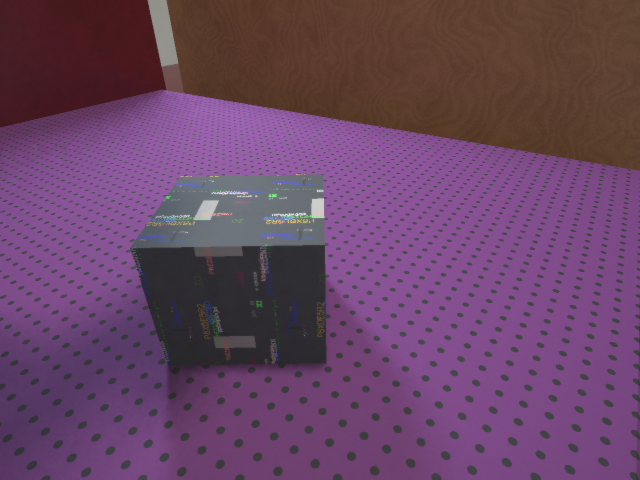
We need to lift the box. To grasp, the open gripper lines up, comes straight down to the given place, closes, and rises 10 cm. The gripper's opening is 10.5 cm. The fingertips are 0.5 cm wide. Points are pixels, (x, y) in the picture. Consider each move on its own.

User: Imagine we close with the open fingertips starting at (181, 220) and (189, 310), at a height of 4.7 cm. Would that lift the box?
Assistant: No

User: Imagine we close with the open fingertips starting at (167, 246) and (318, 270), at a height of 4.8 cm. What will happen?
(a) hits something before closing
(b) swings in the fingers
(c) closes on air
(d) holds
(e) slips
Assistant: a

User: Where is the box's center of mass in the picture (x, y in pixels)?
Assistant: (249, 264)
